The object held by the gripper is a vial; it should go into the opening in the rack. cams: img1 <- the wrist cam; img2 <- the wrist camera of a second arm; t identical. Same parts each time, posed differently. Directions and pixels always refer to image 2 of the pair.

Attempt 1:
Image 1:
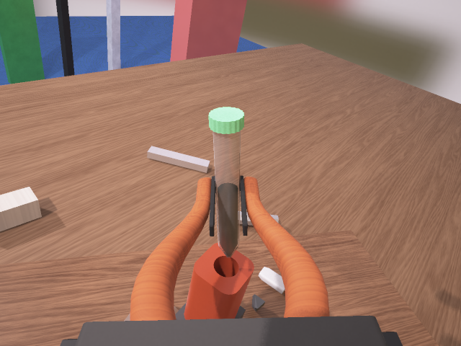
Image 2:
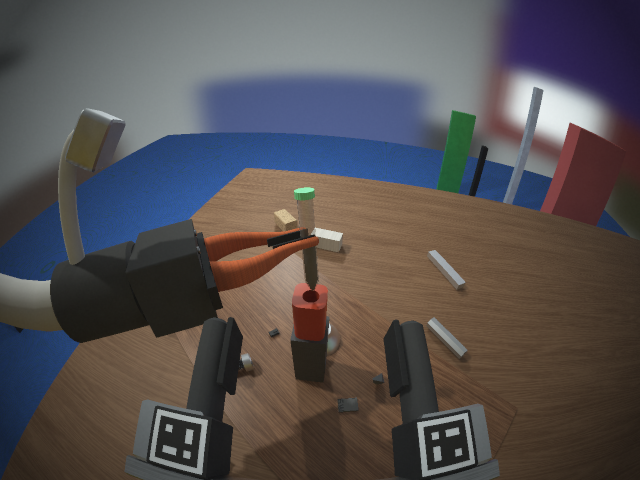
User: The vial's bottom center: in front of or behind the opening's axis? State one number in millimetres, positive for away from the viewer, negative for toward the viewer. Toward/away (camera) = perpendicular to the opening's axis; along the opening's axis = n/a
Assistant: 0.7

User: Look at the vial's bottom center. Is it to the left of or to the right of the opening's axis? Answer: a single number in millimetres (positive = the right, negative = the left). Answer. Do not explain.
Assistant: 1.9

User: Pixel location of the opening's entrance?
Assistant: (310, 296)

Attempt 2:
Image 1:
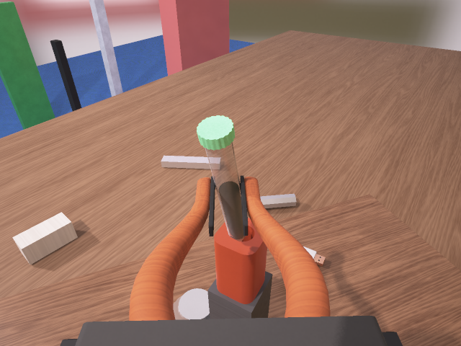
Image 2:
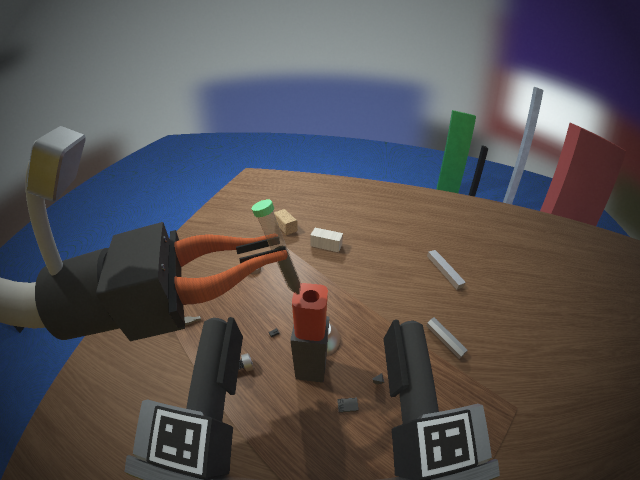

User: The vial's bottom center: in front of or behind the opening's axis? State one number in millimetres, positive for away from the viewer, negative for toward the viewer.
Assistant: -1.6

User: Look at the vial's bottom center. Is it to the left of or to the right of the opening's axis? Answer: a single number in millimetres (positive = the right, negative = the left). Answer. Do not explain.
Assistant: -11.7

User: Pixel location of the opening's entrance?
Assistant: (310, 296)

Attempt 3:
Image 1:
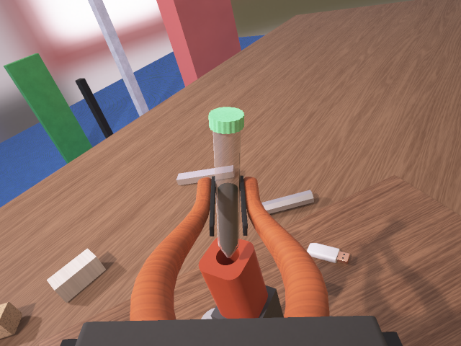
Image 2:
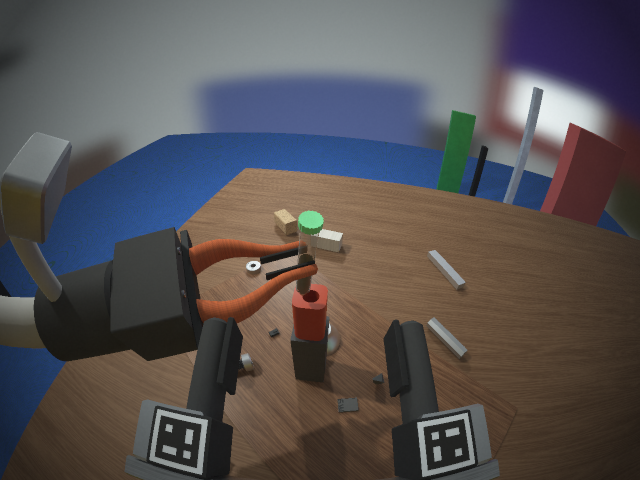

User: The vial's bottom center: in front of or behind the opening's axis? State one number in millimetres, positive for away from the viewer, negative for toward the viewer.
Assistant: -6.5

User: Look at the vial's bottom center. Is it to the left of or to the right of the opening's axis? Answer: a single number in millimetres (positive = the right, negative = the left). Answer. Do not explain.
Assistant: -7.8

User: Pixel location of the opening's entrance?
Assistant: (310, 296)
